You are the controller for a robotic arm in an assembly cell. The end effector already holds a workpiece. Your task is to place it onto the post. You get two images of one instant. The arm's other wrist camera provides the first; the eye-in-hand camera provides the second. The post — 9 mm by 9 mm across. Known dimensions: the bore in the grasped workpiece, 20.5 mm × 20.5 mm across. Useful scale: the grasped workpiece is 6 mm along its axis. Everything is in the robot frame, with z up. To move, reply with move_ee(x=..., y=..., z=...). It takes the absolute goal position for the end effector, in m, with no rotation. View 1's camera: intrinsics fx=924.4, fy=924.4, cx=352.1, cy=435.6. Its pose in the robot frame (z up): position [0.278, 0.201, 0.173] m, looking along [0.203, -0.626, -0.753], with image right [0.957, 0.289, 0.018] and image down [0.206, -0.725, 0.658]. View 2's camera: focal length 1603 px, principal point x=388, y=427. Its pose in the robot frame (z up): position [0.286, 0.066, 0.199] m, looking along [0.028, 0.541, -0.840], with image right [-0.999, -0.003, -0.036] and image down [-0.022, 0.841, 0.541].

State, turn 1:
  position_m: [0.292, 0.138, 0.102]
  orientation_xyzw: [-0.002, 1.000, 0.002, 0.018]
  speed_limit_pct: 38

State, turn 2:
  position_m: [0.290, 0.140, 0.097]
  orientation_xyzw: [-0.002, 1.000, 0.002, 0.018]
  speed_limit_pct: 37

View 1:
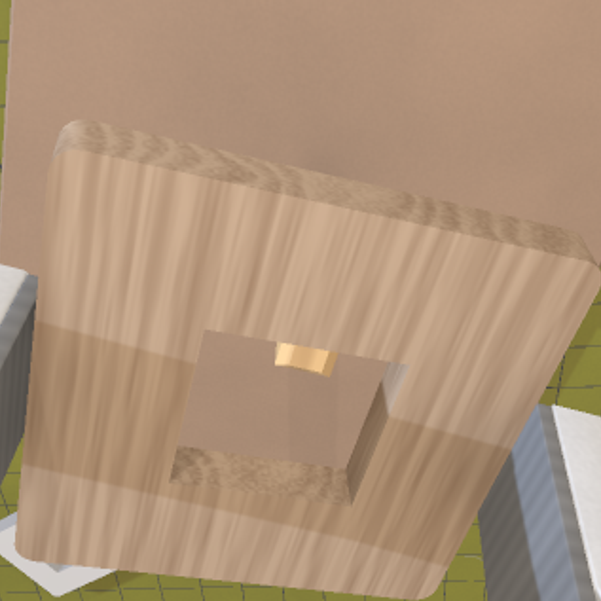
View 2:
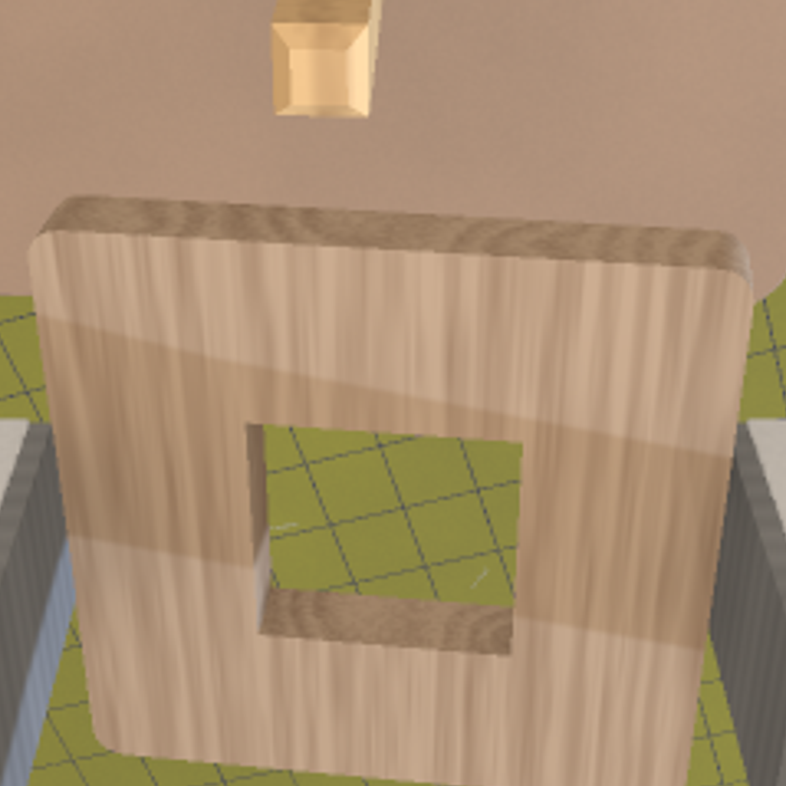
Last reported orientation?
[-0.002, 1.000, 0.002, 0.018]

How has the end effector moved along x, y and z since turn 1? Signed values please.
[-0.002, 0.002, -0.005]

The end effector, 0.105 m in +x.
move_ee(x=0.395, y=0.140, z=0.097)
